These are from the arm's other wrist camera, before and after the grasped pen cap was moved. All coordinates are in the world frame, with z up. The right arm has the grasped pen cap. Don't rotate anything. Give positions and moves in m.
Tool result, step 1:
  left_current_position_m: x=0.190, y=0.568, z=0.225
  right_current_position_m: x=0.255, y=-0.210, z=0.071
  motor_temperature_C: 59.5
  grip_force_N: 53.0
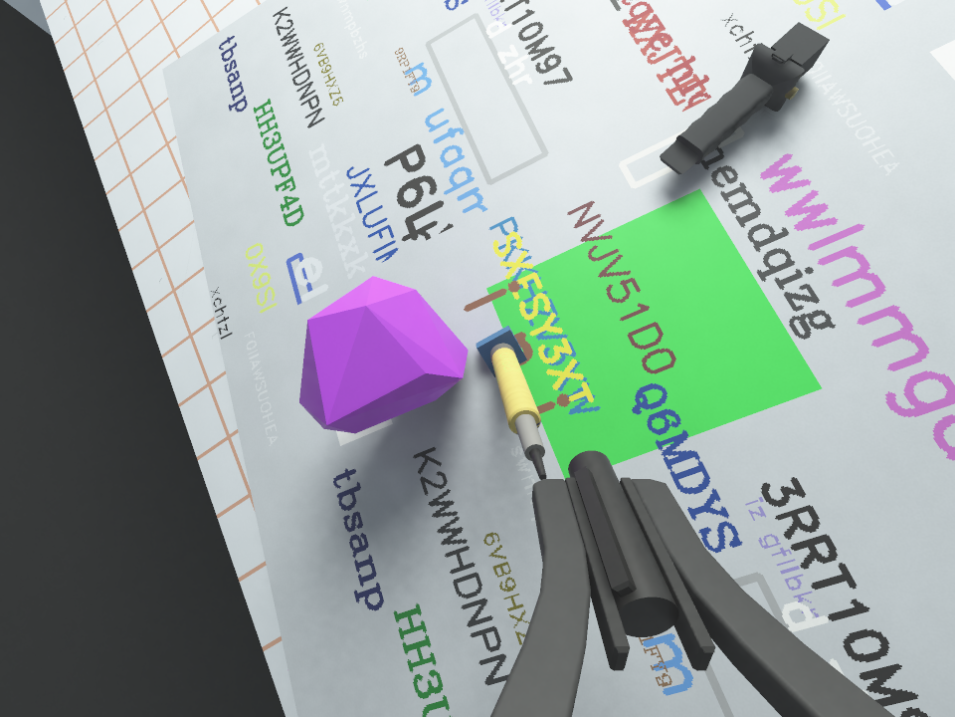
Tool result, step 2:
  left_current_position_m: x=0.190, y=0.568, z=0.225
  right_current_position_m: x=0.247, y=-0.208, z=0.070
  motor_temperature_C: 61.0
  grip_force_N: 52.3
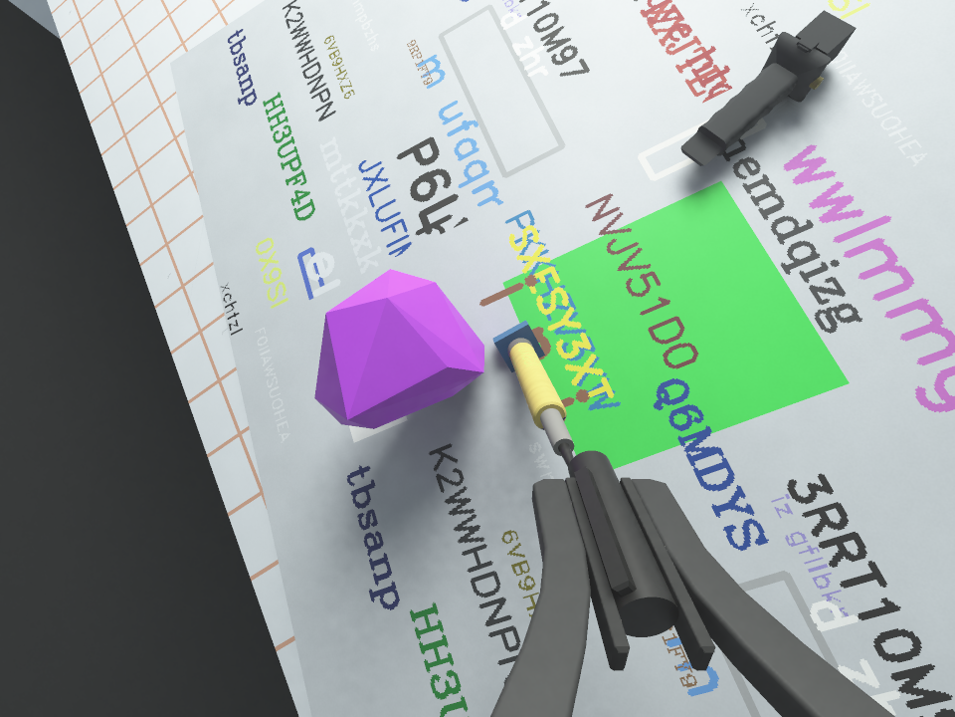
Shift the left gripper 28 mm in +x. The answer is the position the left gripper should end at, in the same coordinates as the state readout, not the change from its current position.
x=0.218, y=0.568, z=0.225

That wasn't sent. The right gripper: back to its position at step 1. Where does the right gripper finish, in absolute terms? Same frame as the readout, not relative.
x=0.255, y=-0.210, z=0.071

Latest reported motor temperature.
61.0 C
